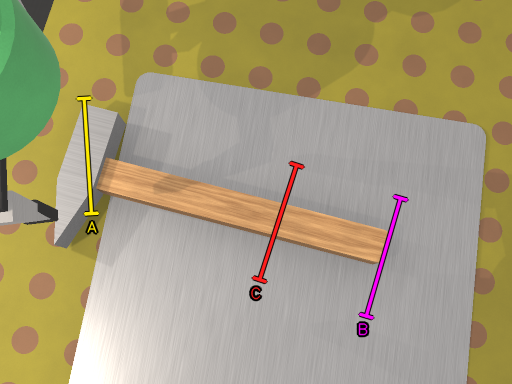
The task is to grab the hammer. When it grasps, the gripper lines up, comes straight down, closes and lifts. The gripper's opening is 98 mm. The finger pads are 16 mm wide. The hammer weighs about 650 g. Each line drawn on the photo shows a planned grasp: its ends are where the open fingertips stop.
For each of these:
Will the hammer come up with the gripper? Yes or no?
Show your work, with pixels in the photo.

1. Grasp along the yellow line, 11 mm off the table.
Open fingertips: (84, 98) and (91, 213)
Way in: a finger hits the hammer at (76, 211).
Answer: No
